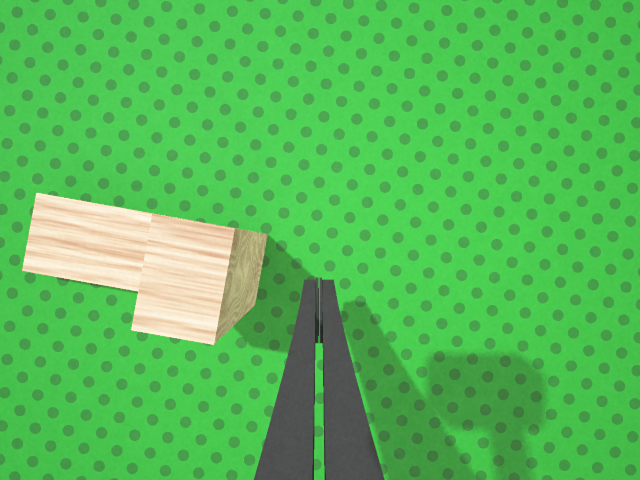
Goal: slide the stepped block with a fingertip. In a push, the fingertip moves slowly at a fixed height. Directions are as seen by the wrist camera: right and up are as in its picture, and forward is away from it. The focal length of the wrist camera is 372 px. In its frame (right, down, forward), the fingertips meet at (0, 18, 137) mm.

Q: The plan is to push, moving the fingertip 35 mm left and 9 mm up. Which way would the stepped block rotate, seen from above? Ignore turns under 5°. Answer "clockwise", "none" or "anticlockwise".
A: none

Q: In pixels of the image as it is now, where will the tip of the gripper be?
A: (223, 263)
